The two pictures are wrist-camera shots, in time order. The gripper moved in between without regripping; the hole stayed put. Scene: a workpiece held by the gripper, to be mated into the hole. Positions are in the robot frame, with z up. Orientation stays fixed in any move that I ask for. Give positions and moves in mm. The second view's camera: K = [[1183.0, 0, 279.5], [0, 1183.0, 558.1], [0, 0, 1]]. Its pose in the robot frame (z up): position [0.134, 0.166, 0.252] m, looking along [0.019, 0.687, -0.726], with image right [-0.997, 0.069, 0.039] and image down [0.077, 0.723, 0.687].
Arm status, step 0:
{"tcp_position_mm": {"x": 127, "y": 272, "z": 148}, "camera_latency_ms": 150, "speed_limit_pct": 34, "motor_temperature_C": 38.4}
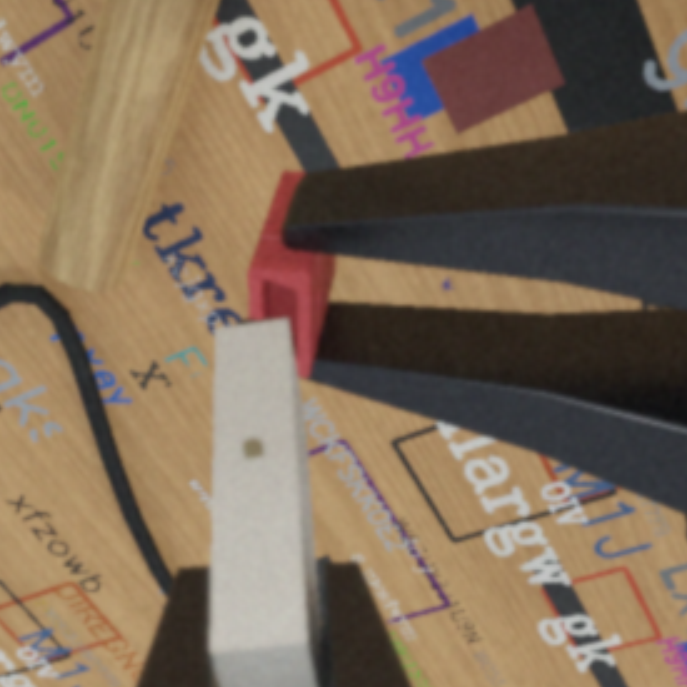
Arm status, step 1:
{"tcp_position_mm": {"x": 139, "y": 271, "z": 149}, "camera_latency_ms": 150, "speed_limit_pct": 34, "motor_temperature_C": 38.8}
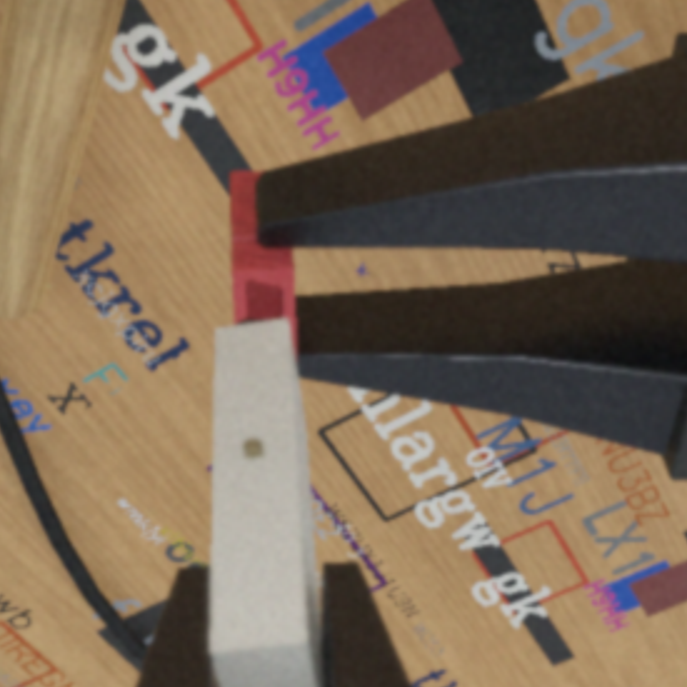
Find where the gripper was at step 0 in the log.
{"x": 127, "y": 272, "z": 148}
